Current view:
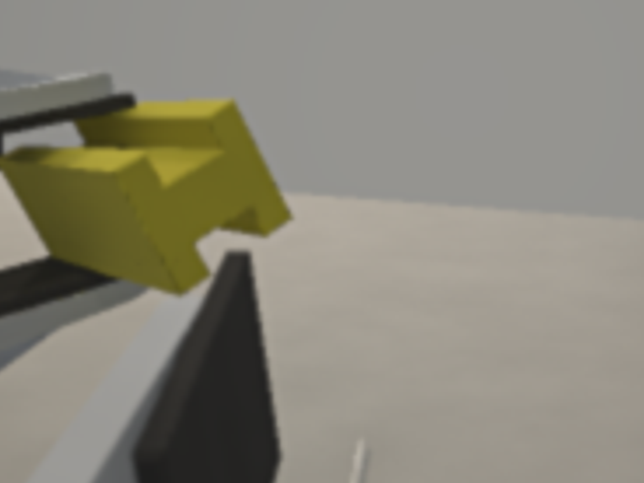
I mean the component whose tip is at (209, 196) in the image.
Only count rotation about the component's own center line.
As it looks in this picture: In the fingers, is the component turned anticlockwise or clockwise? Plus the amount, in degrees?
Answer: 17° anticlockwise
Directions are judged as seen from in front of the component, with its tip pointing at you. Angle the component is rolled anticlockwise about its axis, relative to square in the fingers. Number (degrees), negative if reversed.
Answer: +17
